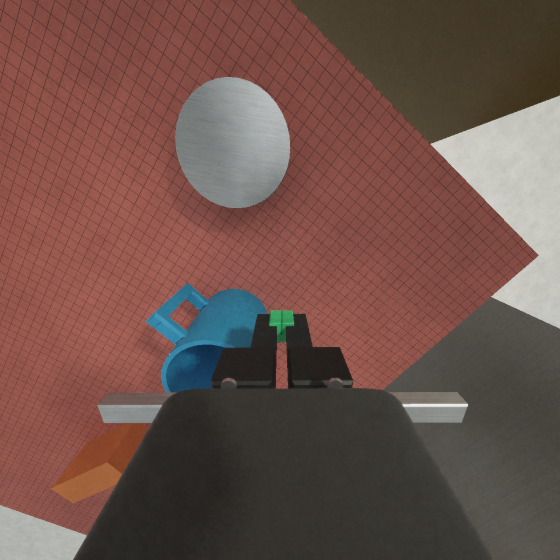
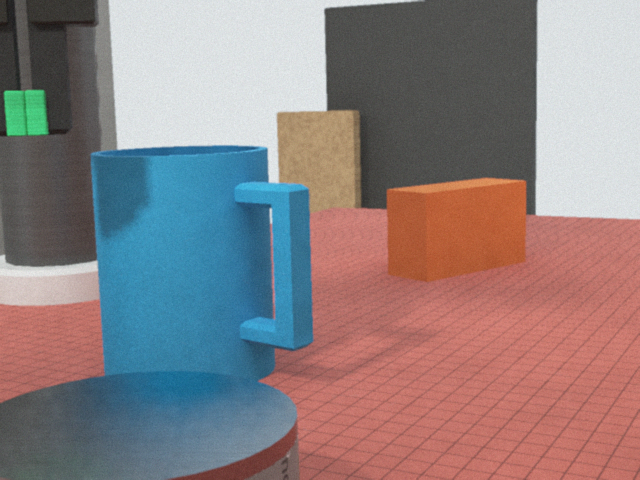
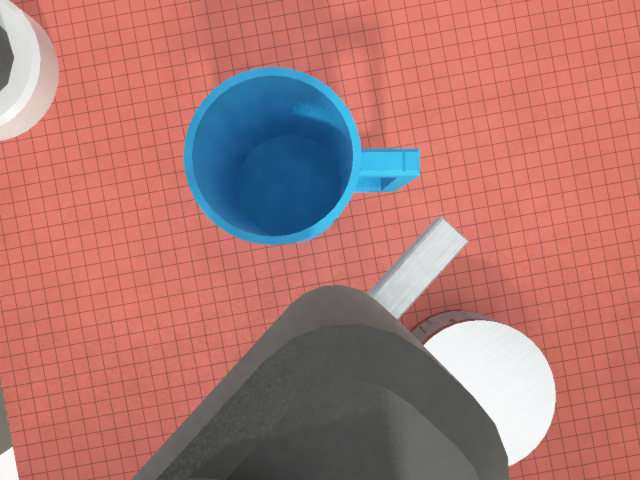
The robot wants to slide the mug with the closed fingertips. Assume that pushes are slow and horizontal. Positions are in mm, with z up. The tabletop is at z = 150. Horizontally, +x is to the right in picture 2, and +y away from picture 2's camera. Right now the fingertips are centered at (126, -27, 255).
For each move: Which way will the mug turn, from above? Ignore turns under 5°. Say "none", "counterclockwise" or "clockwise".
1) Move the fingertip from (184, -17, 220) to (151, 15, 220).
clockwise
